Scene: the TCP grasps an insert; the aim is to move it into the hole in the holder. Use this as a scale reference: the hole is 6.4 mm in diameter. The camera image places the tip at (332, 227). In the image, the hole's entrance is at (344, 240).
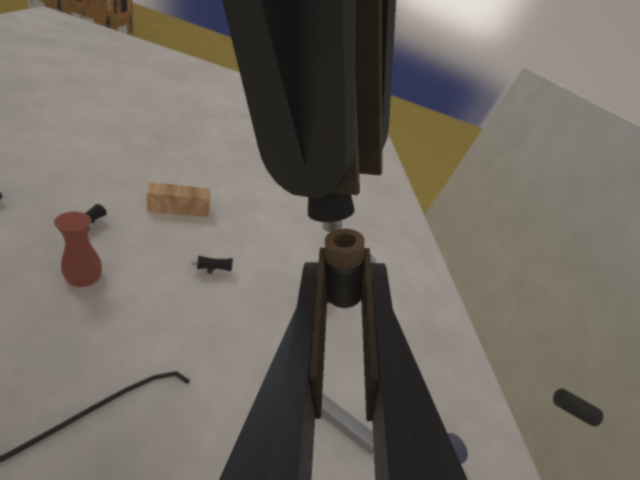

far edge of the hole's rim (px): (344, 233)
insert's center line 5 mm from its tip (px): (330, 210)
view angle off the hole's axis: 53°
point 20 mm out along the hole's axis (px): (344, 174)
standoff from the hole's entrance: 3.1 mm
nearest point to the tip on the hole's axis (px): (344, 231)
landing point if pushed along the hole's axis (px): (332, 235)
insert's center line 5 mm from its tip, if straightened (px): (332, 211)

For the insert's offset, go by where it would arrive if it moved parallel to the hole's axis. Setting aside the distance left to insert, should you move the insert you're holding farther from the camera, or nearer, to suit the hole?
Nearer
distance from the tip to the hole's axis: 3.9 mm
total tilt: 8°
